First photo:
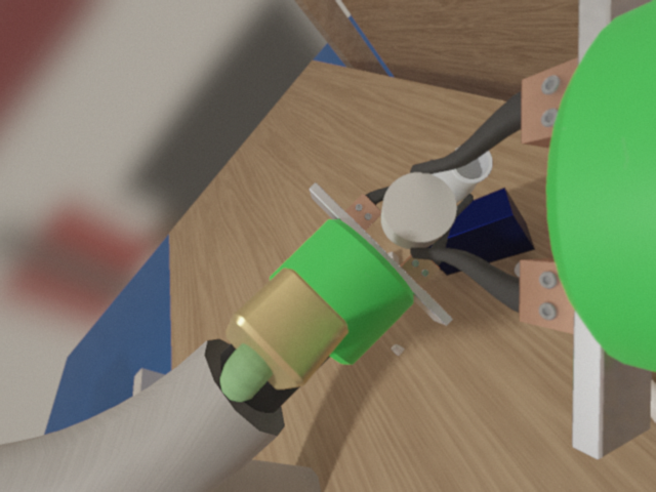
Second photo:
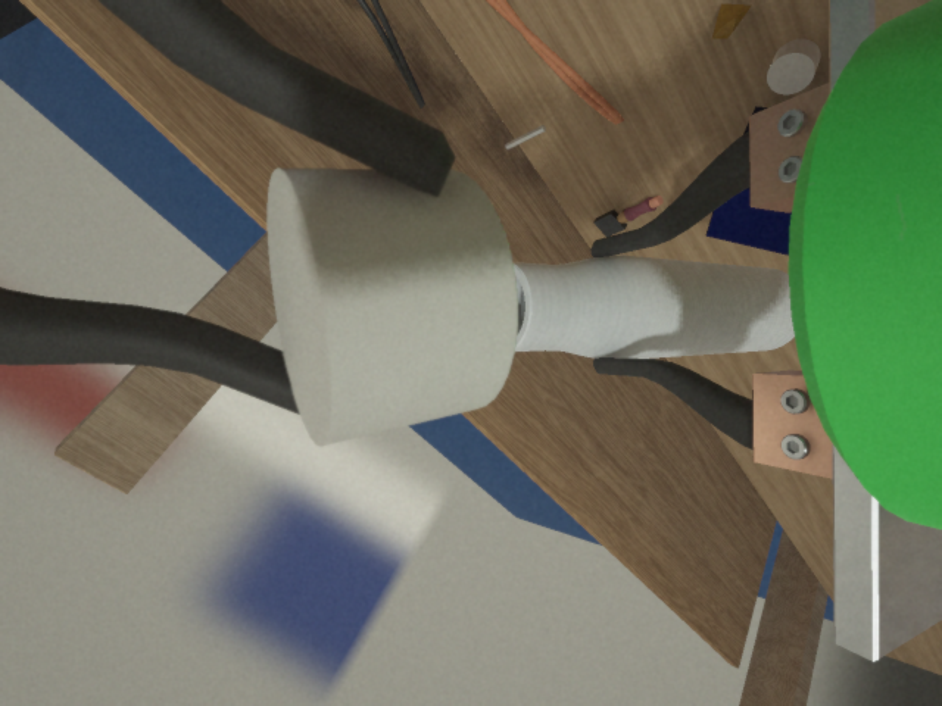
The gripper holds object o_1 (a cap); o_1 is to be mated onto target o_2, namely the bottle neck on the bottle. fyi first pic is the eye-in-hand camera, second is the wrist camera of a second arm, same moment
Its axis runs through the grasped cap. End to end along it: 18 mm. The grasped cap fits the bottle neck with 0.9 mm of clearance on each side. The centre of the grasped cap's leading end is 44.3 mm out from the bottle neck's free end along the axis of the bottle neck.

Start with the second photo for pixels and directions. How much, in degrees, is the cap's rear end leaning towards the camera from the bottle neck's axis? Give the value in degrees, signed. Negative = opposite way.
-3

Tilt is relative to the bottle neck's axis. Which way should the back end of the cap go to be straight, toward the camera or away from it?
Toward the camera, by 3°.

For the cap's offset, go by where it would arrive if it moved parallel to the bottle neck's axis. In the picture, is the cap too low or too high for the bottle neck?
It's too high in the picture.

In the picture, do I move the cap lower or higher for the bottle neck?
Move it lower in the picture.

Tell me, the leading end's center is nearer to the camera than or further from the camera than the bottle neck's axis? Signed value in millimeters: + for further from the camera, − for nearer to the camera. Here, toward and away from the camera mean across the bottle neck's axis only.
-53.4

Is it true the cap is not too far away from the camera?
Yes

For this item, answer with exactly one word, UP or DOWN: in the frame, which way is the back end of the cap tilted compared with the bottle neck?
DOWN

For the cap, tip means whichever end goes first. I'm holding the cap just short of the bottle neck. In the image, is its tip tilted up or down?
Up
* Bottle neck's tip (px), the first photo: (471,162)
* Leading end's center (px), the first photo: (413,218)
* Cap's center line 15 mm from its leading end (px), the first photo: (418,208)
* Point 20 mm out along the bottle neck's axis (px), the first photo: (485,151)
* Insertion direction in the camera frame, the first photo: [0.07, 0.05, 1.00]
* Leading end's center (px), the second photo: (453,293)
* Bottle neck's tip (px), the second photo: (502,307)
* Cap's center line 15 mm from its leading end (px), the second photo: (323,309)
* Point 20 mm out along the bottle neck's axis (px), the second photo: (431,306)
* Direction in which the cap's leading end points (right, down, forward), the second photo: [0.87, -0.16, 0.46]
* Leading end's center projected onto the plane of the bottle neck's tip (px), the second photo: (693,299)
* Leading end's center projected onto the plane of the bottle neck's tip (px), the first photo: (399,228)
